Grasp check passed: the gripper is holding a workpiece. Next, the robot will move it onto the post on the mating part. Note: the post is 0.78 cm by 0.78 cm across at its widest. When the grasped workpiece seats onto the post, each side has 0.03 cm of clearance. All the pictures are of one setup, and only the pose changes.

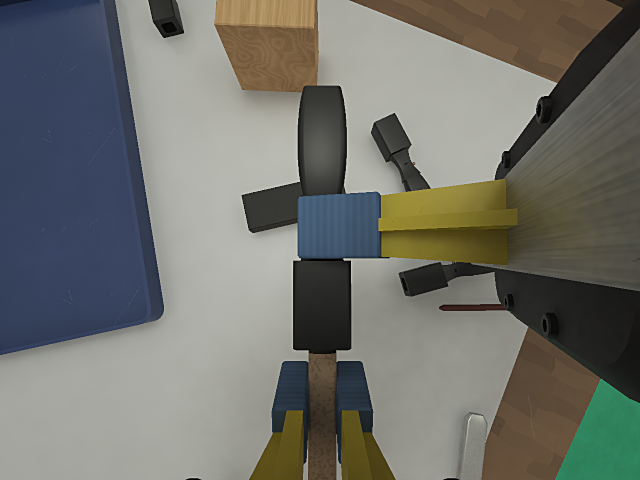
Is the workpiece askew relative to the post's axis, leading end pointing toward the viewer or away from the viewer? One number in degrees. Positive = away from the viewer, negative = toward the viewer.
0

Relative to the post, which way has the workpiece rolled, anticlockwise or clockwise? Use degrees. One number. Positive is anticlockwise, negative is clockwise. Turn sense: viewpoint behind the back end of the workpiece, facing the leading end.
0

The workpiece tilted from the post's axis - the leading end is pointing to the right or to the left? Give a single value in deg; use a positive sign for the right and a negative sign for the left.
0

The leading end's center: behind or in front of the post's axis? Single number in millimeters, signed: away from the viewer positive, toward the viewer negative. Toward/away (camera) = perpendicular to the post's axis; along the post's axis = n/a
0.0
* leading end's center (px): (322, 342)
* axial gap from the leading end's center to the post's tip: 1.9 mm

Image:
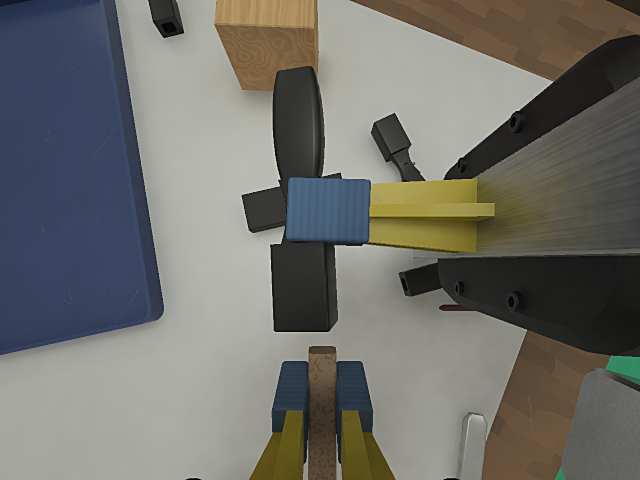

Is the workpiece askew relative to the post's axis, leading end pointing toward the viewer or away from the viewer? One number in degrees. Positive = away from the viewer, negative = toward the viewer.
0

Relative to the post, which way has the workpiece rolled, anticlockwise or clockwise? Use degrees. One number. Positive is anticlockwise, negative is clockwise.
-12

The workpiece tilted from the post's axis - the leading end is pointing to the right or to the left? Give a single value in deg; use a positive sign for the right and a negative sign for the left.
3

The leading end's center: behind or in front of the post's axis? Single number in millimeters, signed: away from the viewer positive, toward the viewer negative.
-0.1
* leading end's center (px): (307, 325)
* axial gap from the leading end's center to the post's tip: 6.8 mm
